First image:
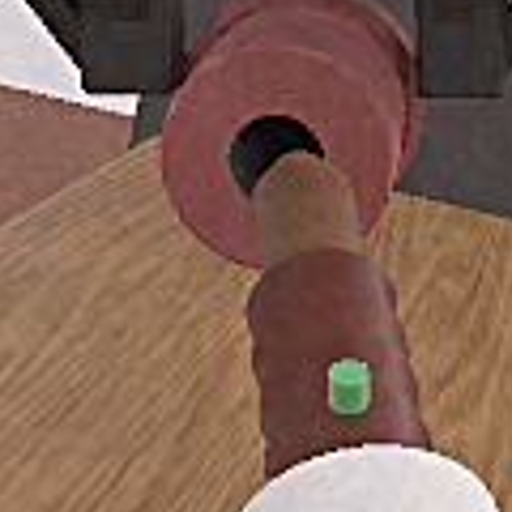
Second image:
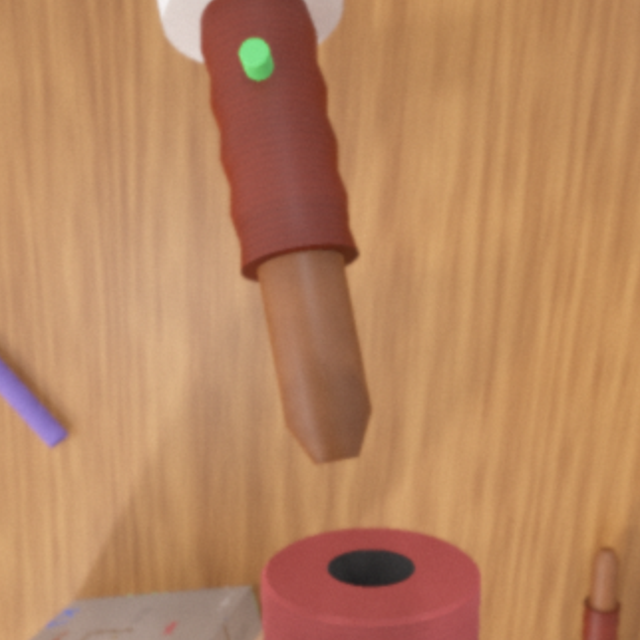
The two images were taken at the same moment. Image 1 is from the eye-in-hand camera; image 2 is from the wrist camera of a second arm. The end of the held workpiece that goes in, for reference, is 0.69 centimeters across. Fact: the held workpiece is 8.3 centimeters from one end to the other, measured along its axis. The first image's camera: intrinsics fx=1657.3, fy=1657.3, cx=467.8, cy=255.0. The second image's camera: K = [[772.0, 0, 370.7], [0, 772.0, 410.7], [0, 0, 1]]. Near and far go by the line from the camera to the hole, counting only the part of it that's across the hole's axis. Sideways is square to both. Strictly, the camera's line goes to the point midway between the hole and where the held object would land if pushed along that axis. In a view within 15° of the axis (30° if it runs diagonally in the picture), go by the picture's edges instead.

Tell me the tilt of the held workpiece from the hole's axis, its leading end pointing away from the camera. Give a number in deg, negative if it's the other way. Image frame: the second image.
-18

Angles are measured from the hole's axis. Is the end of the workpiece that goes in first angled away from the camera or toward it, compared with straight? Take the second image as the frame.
toward

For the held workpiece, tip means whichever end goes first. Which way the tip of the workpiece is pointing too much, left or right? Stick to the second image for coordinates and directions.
It points too much to the right.

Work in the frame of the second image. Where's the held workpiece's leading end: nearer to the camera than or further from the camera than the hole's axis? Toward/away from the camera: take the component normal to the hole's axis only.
Nearer

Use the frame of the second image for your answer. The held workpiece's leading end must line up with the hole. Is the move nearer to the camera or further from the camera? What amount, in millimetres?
Further, 1.8 mm

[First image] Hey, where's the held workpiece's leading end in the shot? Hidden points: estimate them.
(297, 172)

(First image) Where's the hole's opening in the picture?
(277, 161)

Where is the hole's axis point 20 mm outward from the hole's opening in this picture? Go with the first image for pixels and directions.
(241, 241)

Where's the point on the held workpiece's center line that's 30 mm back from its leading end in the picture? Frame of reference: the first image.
(349, 461)

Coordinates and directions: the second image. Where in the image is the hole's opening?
(371, 567)

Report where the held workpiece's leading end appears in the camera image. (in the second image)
(337, 460)

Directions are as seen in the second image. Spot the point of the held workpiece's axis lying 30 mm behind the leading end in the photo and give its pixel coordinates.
(269, 97)

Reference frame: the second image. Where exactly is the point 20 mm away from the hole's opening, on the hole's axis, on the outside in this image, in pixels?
(371, 328)

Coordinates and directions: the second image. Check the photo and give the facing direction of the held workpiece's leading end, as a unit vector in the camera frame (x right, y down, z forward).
[0.19, 0.98, -0.08]

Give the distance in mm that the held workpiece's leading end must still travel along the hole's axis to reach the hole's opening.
9.9 mm

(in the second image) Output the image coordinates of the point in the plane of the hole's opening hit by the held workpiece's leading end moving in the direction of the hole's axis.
(338, 576)

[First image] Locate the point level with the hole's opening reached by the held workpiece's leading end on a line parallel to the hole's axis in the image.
(311, 138)

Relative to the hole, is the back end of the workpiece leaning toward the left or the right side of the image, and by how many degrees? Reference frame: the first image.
Toward the right side, 17 degrees

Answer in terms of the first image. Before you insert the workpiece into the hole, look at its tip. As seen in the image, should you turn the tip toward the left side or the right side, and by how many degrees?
The right side, 17 degrees

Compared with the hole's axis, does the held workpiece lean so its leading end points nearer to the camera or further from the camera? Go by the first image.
Nearer

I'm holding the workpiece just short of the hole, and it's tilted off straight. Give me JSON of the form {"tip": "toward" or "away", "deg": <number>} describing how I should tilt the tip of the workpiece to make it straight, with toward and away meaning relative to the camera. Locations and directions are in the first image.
{"tip": "away", "deg": 12}
